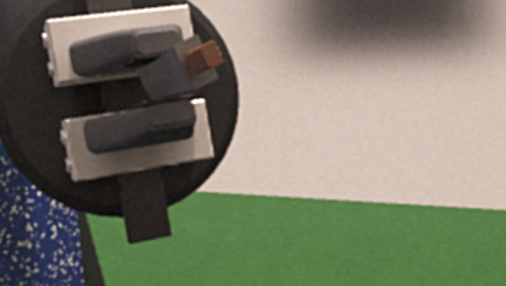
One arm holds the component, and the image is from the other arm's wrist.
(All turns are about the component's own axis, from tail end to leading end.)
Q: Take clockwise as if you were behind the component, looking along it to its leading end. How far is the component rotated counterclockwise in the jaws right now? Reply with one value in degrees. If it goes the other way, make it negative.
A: -17.6

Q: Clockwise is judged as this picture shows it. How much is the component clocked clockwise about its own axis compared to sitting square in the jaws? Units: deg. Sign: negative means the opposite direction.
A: -17.6
